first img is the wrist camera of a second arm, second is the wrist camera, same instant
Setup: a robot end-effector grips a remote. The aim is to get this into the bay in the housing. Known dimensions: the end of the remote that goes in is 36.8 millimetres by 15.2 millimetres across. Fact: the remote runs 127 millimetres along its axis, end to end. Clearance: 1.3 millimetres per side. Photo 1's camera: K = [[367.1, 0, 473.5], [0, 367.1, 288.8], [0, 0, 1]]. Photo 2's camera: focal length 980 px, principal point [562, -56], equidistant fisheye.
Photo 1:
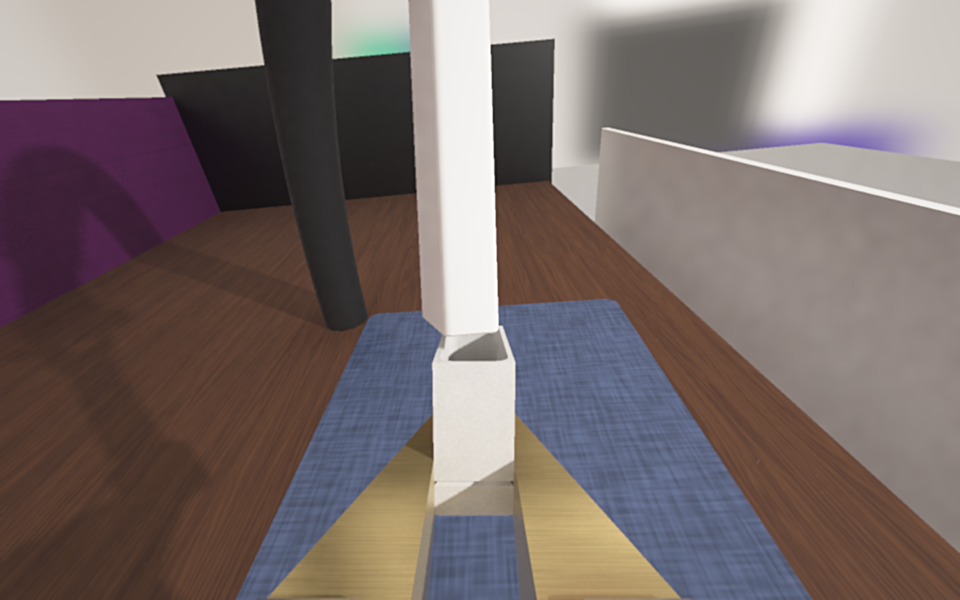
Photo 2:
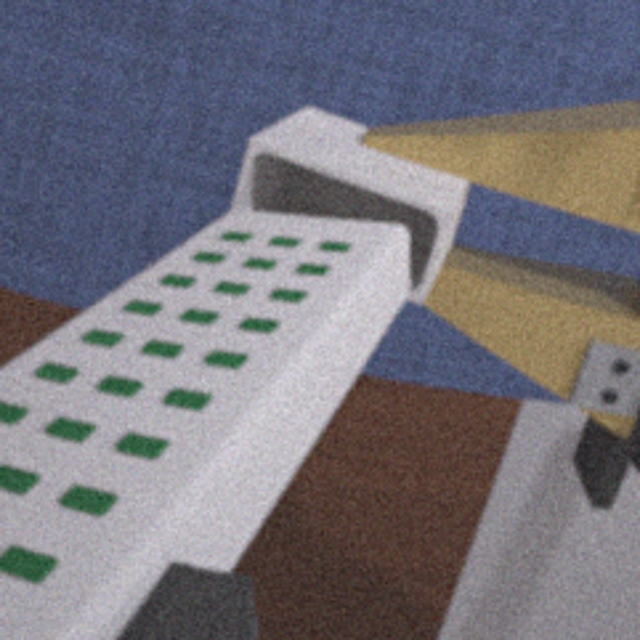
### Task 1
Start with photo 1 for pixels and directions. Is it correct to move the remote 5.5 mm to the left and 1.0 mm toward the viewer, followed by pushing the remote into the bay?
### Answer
No. That move goes the wrong way. Tilt the remote's rear end 2° toward the viewer, pivoting on its tip. Twist it 17° clockwise, as seen from its rear end. Shift the remote 5.5 mm to the right and 1.0 mm toward the viewer. Then push it straight in.
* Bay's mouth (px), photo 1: [473, 340]
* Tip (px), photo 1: [455, 323]
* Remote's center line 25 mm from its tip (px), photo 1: [452, 241]
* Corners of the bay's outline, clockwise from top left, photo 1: [449, 326], [498, 326], [509, 361], [438, 361]
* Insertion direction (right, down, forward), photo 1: [0.00, 0.99, 0.12]
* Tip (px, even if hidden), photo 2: [316, 254]
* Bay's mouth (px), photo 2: [335, 223]
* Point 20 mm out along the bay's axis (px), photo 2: [307, 253]
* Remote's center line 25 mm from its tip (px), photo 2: [271, 299]
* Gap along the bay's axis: 5.1 mm
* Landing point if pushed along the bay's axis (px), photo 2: [323, 246]
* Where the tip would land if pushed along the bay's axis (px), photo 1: [455, 340]
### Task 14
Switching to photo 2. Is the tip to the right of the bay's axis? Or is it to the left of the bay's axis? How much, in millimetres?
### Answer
2.6 mm left
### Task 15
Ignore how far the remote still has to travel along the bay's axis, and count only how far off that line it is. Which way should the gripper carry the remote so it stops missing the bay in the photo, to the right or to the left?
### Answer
It should carry it to the right.
